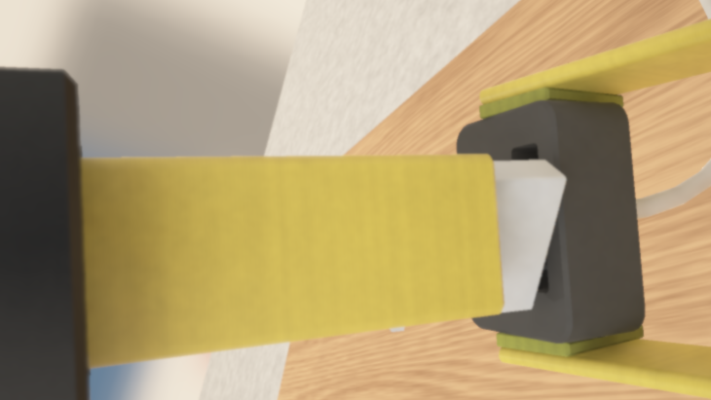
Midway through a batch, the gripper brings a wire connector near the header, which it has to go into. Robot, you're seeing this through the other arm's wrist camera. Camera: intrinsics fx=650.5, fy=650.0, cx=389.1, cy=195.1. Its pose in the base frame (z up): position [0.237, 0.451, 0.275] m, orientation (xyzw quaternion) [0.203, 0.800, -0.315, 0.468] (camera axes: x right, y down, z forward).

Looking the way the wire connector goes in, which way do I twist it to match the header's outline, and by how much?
Counterclockwise, 32°
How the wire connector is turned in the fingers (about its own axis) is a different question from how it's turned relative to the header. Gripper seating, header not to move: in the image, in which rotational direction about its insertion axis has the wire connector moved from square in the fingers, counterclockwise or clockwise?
Clockwise
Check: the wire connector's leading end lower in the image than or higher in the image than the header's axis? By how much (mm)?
3 mm lower
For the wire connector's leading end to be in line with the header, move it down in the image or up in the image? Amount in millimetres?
3 mm up
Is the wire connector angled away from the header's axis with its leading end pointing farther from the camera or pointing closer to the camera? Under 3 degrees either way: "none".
closer
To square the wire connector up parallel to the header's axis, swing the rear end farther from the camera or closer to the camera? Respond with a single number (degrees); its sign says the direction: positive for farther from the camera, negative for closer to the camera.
-6
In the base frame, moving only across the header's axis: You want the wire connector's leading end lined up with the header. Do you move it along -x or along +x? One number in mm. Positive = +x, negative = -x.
3
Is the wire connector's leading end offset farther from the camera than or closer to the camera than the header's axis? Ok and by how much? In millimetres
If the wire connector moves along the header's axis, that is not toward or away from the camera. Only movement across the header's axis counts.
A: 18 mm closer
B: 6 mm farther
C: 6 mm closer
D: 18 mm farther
C
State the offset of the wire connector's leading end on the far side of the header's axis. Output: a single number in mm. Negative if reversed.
-6
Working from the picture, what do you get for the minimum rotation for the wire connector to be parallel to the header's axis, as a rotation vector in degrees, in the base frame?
[-3, -4, 2]
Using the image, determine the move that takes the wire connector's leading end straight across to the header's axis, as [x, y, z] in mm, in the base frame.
[2.9, -5.6, 1.1]
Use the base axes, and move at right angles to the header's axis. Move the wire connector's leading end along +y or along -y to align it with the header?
-y
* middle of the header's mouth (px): (529, 218)
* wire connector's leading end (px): (538, 236)
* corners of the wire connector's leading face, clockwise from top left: (544, 158), (568, 177), (532, 310), (513, 286)
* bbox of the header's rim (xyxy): [510, 142, 549, 293]
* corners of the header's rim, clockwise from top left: (510, 148), (537, 142), (549, 293), (521, 291)
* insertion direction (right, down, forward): [0.91, -0.04, 0.42]
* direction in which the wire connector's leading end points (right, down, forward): [0.94, -0.04, 0.33]
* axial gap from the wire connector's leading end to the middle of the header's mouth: 3 mm
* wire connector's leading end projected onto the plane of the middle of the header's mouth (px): (552, 235)
